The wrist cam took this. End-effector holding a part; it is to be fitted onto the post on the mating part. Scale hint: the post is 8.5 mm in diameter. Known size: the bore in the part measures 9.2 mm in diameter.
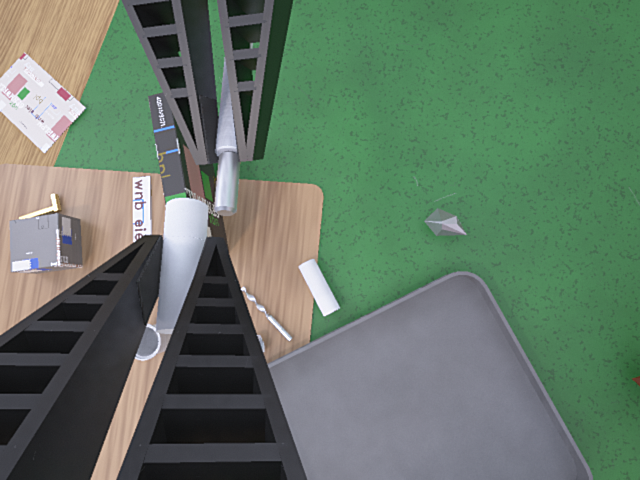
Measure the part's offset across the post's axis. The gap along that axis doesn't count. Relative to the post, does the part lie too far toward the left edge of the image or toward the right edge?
It lies too far toward the left edge.
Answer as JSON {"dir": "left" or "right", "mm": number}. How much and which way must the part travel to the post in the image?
{"dir": "right", "mm": 13.4}
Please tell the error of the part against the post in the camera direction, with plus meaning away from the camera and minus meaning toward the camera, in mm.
-10.4 mm
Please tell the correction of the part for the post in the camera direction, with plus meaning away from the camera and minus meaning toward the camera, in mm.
+10.4 mm
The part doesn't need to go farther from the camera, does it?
Yes, it does.
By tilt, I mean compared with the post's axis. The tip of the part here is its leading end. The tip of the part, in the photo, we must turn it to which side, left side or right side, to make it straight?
right
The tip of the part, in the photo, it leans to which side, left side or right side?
left
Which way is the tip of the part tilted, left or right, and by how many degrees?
Left, 2 degrees
